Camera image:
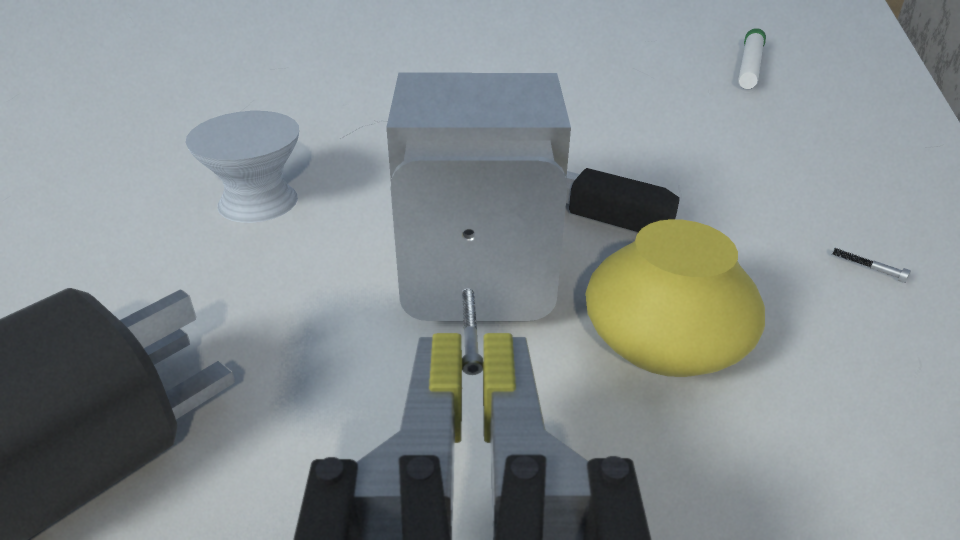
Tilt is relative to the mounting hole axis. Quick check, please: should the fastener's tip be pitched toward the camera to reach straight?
No
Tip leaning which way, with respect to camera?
Toward the camera.
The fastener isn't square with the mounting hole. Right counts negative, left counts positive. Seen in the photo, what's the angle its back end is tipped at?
-3°
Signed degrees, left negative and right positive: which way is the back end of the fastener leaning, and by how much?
+3°
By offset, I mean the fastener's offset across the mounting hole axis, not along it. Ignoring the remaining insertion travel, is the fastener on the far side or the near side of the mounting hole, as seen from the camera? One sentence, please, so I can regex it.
It is on the near side.
